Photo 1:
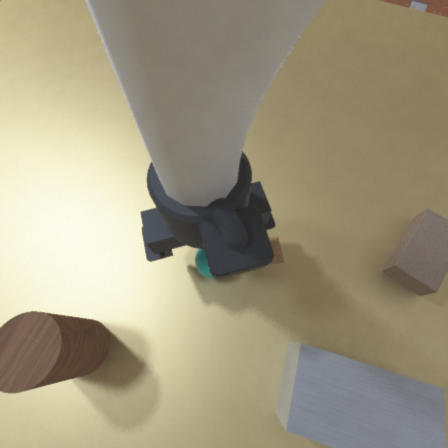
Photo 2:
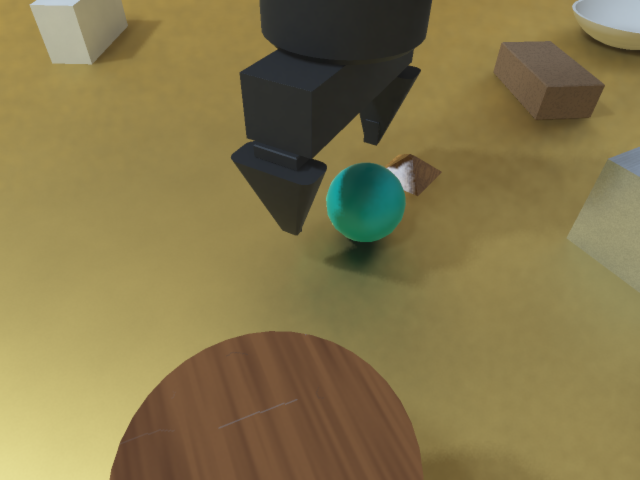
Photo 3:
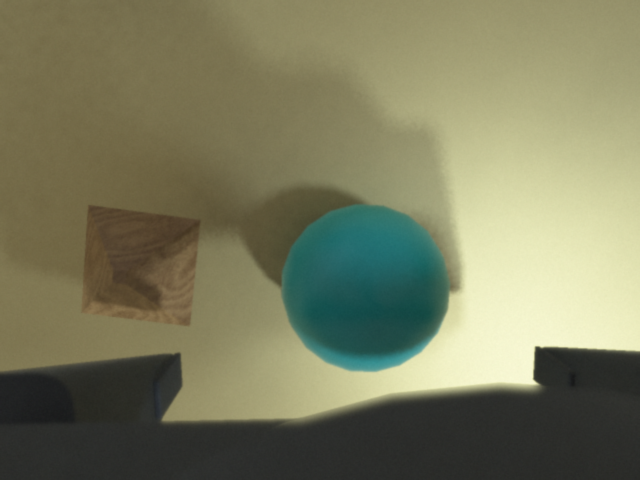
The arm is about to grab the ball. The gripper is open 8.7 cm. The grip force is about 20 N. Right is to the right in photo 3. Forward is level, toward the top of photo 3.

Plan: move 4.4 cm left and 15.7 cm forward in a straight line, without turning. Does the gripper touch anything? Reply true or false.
true
